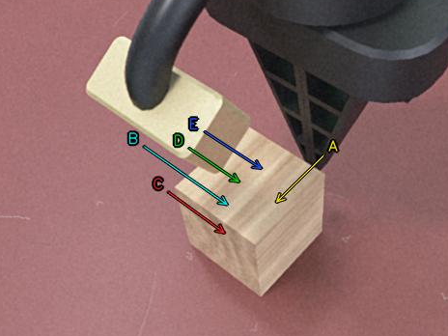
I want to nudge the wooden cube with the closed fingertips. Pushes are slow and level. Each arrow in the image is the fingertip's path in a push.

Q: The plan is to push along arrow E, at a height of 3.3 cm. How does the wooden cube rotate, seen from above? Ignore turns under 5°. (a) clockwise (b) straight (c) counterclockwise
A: a

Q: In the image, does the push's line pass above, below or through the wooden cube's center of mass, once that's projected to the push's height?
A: Above it

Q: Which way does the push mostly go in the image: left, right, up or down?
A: right

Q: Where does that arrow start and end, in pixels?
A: From (204, 131) to (260, 168)
